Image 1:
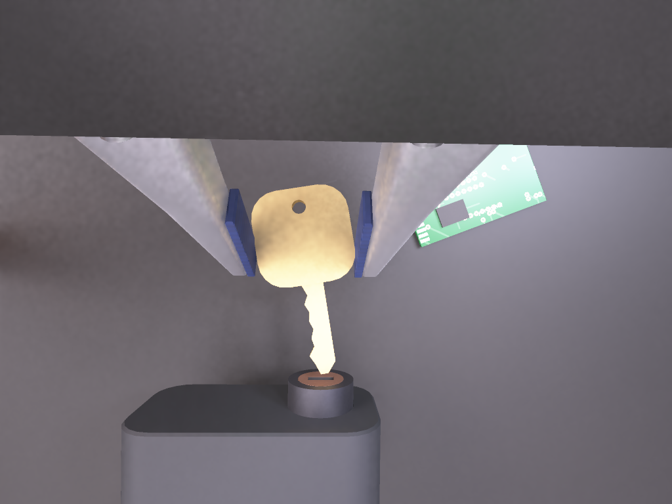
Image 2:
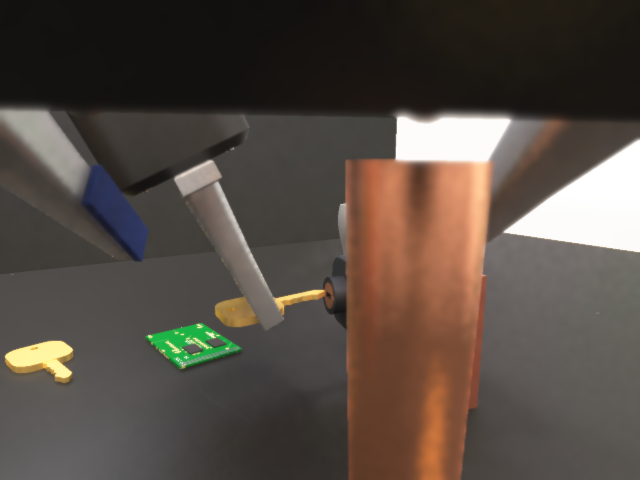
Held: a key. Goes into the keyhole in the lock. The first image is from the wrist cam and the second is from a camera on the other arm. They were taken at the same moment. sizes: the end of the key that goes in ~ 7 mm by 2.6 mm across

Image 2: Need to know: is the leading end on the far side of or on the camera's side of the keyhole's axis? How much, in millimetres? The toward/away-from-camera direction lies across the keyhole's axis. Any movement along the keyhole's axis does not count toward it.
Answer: far side, 0.7 mm

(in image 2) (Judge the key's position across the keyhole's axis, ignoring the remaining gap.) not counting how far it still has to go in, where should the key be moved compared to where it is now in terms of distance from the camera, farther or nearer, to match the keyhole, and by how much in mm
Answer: nearer, 0.7 mm

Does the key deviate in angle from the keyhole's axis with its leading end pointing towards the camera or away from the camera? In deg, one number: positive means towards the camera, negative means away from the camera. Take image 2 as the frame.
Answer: -8

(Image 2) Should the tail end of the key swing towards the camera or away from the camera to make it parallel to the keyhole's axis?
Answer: away

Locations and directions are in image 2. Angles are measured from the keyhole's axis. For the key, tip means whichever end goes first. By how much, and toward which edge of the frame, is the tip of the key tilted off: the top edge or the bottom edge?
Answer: 7° toward the top edge

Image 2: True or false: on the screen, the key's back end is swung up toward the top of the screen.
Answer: False

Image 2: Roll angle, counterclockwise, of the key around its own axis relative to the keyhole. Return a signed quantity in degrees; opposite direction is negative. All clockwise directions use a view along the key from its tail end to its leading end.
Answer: 0

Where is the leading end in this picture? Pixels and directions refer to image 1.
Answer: [324, 372]

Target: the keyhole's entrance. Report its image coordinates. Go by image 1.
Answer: [320, 378]

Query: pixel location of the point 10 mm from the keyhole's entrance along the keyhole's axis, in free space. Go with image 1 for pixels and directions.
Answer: [321, 343]

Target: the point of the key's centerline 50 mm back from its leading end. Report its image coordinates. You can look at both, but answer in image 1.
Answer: [297, 198]

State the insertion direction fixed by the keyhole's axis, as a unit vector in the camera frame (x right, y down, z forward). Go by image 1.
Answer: [-0.01, 1.00, 0.01]

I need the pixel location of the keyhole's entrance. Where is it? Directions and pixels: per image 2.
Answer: [328, 295]

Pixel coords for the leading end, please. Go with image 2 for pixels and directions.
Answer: [324, 292]

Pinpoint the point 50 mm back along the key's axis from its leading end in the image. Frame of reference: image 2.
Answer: [226, 314]

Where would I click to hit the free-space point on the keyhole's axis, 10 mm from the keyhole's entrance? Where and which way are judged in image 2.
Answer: [309, 297]

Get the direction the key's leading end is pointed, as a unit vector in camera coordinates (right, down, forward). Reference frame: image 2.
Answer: [0.87, -0.13, 0.47]

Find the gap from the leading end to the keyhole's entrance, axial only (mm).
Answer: 2.1 mm

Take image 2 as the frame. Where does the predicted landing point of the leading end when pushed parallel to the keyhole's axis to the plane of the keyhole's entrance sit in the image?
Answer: [328, 292]

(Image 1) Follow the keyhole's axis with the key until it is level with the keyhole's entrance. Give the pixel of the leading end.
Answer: [324, 379]

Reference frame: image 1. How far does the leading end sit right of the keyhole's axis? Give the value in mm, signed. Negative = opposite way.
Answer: 1.1

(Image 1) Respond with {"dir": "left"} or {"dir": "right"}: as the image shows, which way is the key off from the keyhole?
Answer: {"dir": "right"}

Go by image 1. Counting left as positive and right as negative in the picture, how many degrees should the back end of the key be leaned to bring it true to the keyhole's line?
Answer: -10°

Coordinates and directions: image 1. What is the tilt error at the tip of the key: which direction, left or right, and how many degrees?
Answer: Right, 10°
